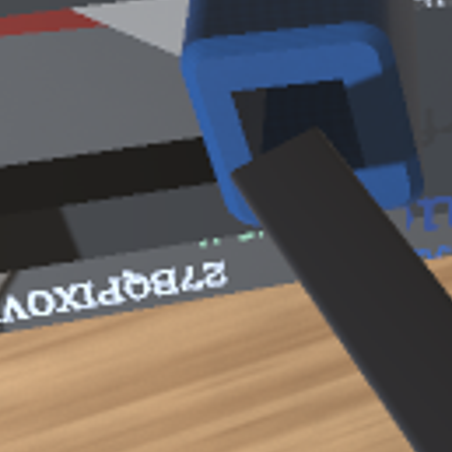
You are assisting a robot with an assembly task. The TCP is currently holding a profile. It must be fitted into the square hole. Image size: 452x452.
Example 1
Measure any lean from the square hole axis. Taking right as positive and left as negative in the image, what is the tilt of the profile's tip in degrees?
-19°
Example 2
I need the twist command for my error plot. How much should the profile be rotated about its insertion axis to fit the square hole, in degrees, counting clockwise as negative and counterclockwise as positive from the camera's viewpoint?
-13°
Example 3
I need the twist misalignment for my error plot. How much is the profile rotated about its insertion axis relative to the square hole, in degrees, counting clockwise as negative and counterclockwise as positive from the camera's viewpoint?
13°
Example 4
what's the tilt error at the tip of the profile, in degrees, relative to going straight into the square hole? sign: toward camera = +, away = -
-6°
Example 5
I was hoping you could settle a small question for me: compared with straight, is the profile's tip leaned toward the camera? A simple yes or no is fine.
No
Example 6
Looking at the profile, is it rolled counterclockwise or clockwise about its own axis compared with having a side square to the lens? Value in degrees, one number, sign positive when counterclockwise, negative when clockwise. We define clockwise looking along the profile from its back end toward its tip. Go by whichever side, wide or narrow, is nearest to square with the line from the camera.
-4
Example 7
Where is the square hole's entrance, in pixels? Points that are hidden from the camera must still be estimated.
(300, 131)
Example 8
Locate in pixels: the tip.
(296, 186)
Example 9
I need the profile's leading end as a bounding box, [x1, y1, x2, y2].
[227, 124, 360, 246]
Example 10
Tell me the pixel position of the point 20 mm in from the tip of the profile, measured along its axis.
(366, 282)
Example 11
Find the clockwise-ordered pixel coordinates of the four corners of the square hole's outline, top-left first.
(230, 91), (342, 78), (366, 169), (258, 182)
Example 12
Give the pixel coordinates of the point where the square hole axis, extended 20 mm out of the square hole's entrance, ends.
(295, 238)
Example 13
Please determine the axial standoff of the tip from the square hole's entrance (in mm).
10.1
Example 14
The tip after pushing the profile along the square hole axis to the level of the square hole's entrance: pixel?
(298, 134)
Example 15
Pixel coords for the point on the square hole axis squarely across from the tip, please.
(297, 183)
